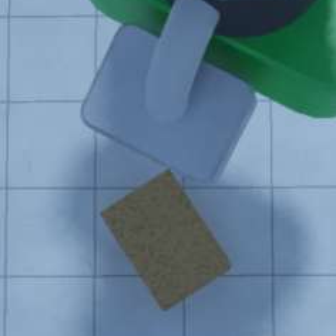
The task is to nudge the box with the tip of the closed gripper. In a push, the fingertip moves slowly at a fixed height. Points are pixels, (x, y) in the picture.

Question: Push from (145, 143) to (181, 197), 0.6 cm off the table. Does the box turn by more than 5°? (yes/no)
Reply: yes
